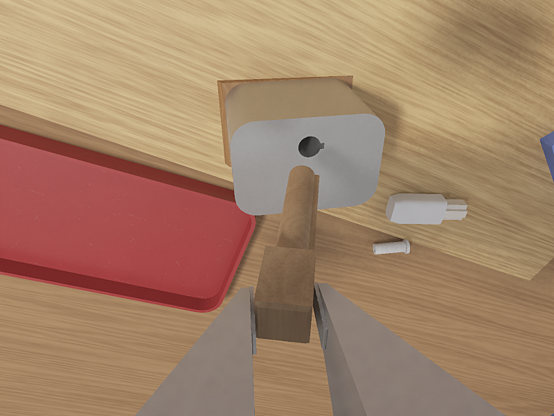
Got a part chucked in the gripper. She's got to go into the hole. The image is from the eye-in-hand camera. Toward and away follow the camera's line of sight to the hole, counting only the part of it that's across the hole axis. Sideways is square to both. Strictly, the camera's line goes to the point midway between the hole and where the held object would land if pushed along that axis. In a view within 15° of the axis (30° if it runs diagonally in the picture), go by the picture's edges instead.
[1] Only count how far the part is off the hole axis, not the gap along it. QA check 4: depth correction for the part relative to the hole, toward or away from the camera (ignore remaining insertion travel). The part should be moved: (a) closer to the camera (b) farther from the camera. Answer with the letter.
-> b

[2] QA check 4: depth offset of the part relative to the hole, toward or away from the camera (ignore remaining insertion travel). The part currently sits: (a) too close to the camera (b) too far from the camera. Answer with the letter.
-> a

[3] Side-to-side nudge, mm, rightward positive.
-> 7.4 mm

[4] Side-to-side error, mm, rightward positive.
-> -7.4 mm

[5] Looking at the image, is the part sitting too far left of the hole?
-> Yes

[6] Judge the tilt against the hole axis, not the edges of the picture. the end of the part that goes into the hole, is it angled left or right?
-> right

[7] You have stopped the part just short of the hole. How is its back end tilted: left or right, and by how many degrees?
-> Left, 15°

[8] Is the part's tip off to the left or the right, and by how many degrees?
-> The right, 15°
